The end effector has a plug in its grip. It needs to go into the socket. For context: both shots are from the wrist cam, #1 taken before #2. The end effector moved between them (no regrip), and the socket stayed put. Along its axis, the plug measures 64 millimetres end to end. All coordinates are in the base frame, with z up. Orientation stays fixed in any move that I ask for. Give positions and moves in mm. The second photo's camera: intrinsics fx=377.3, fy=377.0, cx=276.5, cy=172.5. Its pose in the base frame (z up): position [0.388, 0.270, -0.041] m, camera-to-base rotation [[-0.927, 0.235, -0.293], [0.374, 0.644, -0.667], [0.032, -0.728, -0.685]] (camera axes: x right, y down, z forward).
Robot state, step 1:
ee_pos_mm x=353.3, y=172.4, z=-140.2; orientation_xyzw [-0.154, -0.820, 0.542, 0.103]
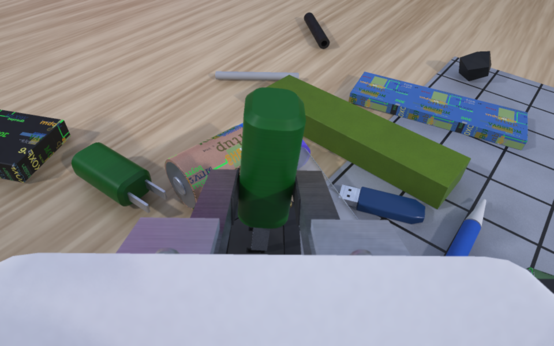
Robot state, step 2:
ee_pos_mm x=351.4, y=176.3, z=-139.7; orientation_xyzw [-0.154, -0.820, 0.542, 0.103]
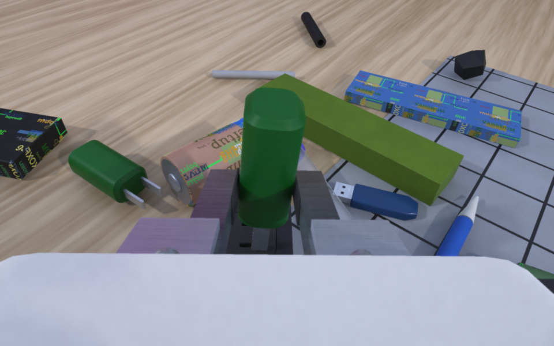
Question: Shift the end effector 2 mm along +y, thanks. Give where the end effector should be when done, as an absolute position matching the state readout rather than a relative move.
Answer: x=351.4, y=178.3, z=-139.7
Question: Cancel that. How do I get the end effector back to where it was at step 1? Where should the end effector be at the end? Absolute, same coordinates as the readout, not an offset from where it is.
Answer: x=353.3, y=172.4, z=-140.2
